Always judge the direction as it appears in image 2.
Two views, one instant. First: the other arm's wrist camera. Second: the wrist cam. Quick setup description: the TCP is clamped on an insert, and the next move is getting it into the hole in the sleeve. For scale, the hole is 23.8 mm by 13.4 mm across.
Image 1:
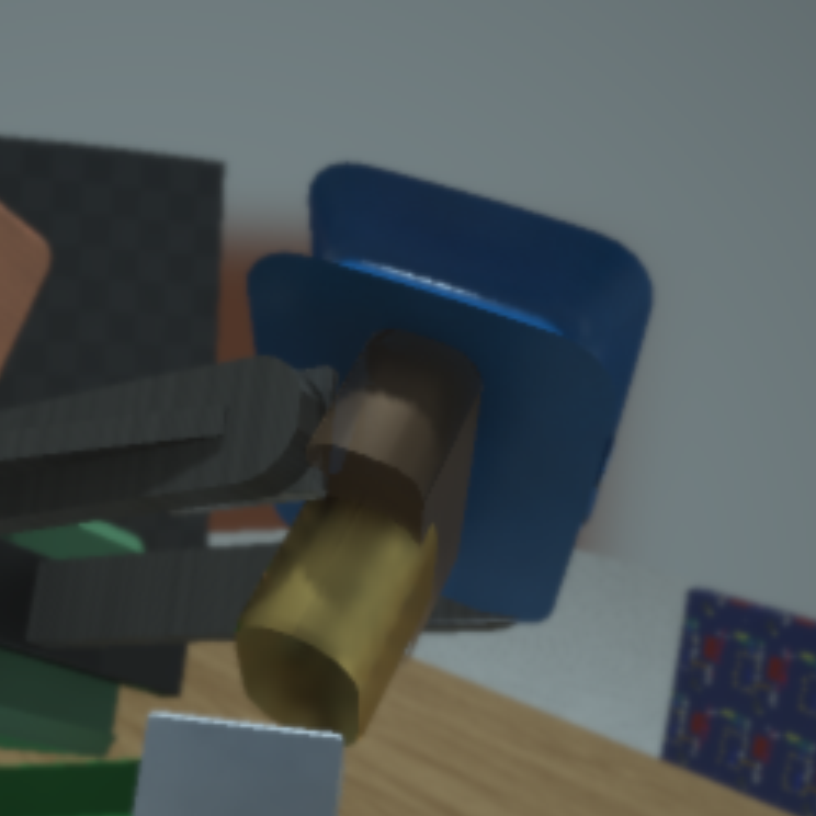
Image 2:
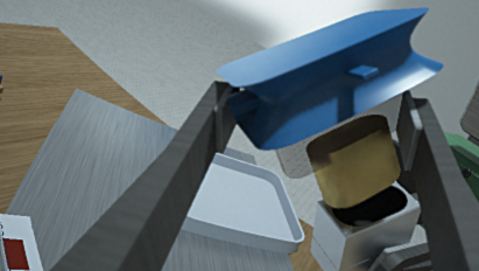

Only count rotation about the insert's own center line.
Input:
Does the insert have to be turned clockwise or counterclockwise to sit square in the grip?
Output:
Clockwise

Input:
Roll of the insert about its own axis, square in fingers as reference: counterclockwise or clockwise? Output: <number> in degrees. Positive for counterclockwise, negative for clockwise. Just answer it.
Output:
26
